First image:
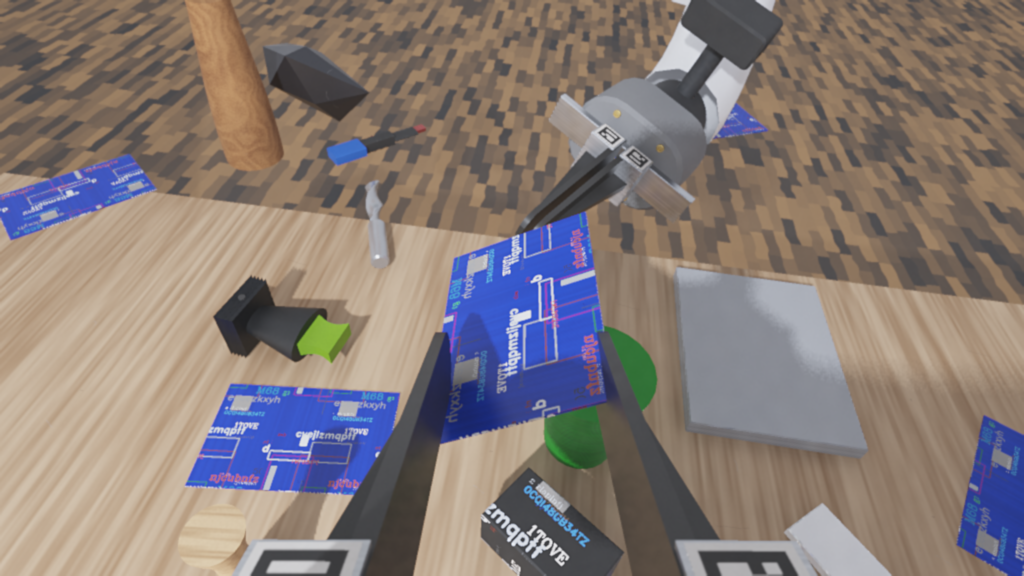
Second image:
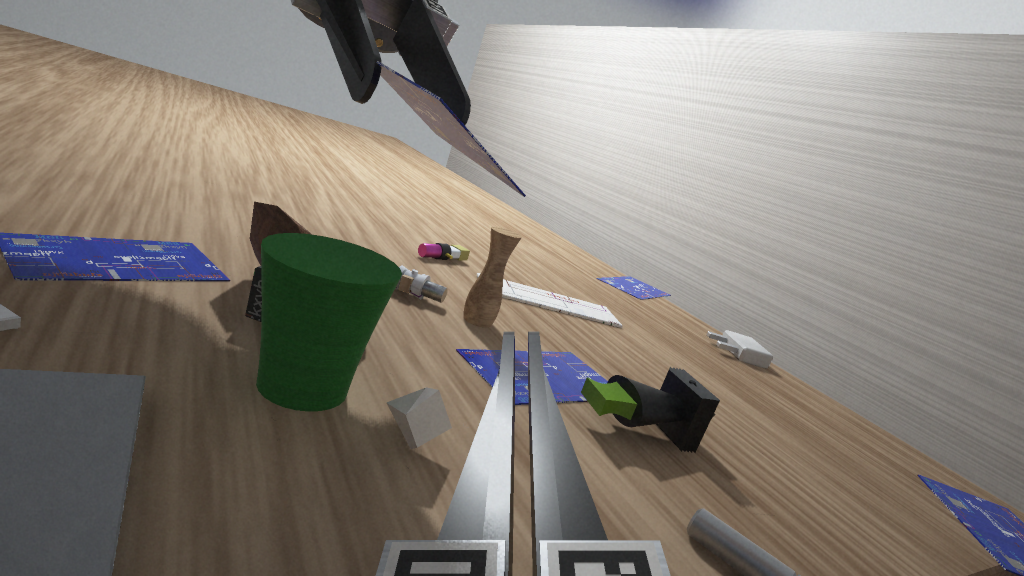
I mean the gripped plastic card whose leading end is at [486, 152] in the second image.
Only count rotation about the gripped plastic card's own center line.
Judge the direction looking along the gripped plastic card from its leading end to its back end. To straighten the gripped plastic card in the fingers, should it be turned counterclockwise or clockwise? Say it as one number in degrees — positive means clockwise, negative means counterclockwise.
-23
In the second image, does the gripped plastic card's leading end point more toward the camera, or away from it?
Toward
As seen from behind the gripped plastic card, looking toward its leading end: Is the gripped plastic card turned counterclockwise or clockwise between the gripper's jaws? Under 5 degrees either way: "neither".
Counterclockwise
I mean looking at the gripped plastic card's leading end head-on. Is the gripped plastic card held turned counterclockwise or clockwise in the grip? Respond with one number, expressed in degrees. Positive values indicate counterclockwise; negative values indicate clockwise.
-23
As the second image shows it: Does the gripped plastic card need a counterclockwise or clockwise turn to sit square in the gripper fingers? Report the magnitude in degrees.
23 degrees counterclockwise
